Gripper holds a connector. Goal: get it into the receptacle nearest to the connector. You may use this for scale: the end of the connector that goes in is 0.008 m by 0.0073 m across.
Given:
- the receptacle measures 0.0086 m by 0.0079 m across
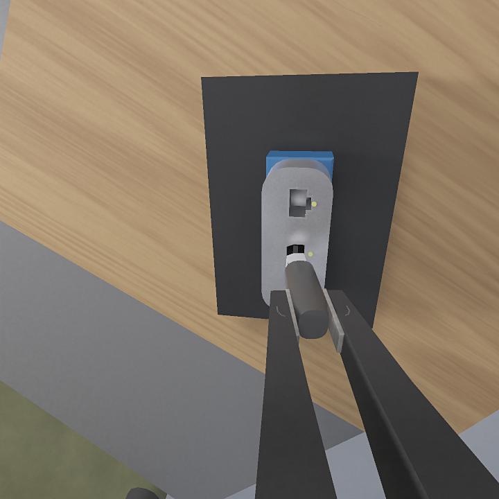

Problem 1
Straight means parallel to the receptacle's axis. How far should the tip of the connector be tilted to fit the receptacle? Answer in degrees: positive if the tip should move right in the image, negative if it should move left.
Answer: +10°

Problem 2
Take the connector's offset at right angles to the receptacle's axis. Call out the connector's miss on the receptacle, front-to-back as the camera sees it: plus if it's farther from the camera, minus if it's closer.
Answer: +1.0 mm
